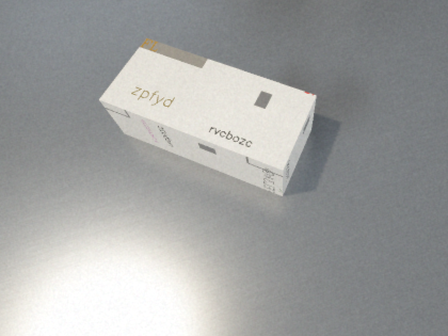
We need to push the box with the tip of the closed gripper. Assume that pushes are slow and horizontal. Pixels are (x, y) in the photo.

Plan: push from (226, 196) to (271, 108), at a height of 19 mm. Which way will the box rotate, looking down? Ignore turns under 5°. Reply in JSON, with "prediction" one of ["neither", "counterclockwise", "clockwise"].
{"prediction": "counterclockwise"}

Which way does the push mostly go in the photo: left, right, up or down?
up
